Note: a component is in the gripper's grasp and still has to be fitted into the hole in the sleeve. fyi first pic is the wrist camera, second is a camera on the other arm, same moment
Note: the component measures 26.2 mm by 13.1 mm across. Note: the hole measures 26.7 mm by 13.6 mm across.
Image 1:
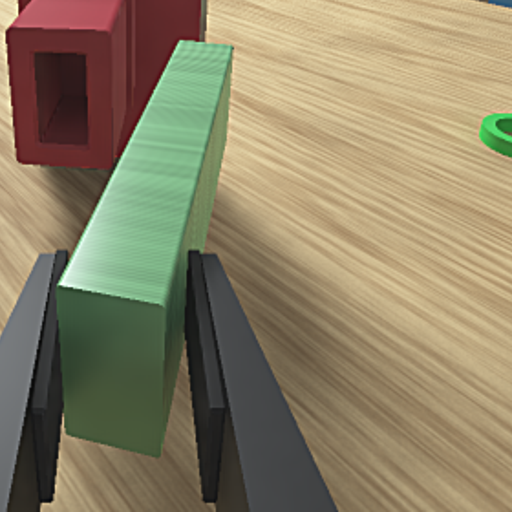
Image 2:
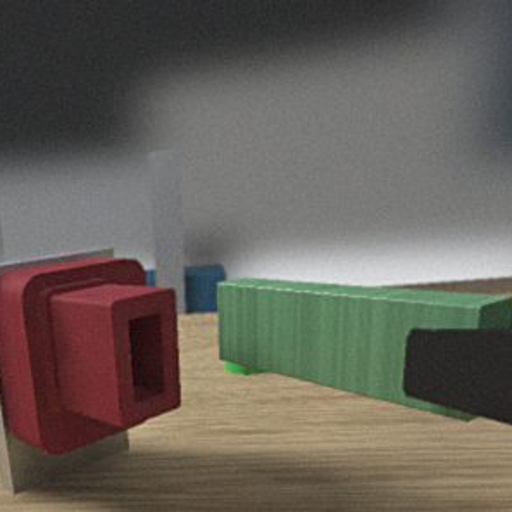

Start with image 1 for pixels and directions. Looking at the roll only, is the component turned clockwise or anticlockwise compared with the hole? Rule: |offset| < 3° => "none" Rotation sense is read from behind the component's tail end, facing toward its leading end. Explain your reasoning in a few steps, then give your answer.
Across its leading end, its midline runs from [176, 89] to [230, 95]
Matched to the hole, that would run from [176, 89] to [230, 95]
So it's rolled about 0°
Final answer: none
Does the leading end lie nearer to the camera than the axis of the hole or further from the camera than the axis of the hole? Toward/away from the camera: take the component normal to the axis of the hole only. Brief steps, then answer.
Image 1: leading end at [203, 92], hole at [61, 101]
Image 2: leading end at [232, 318], hole at [149, 358]
Let g be the gap along the axis, d the offset away from image 1's camera, and s the offset to the right in image 1
s ≈ 34.5 mm
In image 1 it looks -16.4 mm out along the axis: 0.49 g + 0.85 d - 0.2 s = -16.4
In image 2 it looks 25.1 mm out along the axis: 0.7 g + 0.12 d + 0.71 s = 25.1
Solving: g = 3.1 mm, d = -13.0 mm
Final answer: nearer
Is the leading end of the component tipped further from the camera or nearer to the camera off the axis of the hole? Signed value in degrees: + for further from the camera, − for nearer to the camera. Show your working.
If it were straight, the component would be seen about 25° from end-on
It's seen about 26° from end-on
Its tail end leans 26 - 25 = 1° further from the camera, so its leading end points nearer to the camera
Final answer: -1
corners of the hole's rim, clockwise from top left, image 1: [32, 53], [85, 55], [88, 147], [38, 144]
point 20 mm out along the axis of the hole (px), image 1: [43, 140]
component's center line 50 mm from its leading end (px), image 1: [163, 214]
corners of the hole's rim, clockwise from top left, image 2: [130, 320], [162, 312], [167, 393], [136, 404]
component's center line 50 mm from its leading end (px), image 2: [360, 339]
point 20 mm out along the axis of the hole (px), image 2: [197, 367]
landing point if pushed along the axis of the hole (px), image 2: [225, 318]
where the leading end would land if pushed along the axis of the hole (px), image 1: [203, 87]
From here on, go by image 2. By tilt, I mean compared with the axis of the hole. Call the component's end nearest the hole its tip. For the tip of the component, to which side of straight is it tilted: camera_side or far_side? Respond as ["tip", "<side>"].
["tip", "far_side"]
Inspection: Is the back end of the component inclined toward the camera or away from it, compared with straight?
The back end is inclined 8° toward the camera.
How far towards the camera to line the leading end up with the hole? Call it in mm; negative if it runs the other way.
33.1
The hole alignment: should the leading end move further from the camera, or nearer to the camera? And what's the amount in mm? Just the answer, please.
nearer, 33.1 mm
